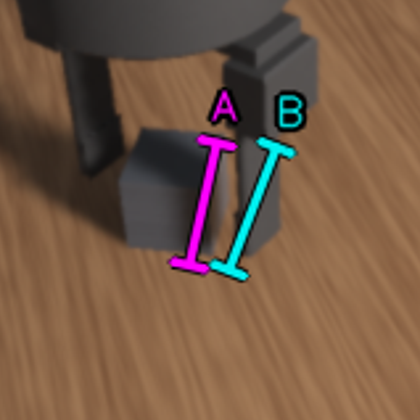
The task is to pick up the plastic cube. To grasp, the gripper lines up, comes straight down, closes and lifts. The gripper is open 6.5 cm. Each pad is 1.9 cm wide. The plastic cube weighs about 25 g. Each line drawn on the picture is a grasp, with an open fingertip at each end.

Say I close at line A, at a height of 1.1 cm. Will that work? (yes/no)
yes
